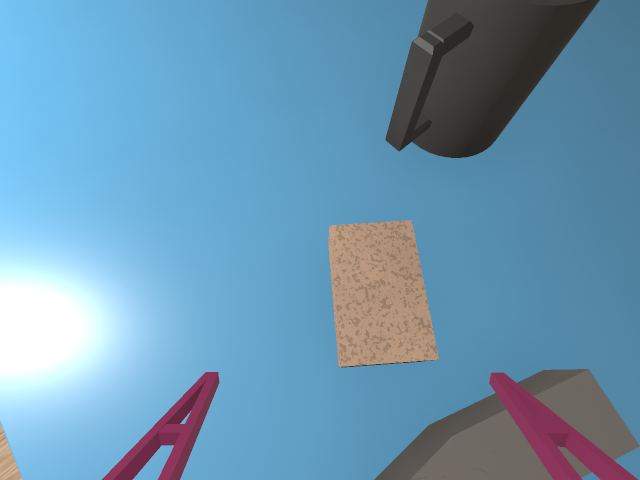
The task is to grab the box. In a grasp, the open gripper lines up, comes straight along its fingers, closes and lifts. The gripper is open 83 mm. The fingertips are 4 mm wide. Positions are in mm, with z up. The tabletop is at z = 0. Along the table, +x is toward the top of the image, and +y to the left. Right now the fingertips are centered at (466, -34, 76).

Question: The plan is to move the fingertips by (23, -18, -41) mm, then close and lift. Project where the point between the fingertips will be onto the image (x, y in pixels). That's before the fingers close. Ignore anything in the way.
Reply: (383, 320)

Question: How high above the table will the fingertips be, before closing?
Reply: 35 mm

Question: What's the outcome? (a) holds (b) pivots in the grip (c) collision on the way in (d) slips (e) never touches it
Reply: e
